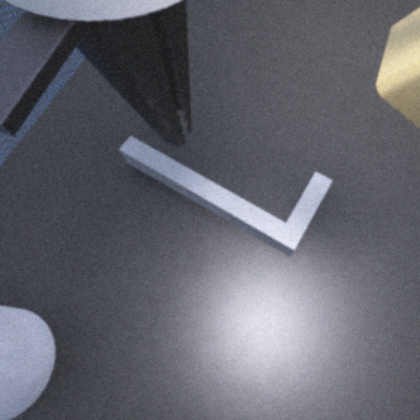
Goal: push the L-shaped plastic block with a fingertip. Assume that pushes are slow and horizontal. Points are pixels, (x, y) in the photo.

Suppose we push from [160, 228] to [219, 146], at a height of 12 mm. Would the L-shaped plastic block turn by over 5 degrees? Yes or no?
Yes
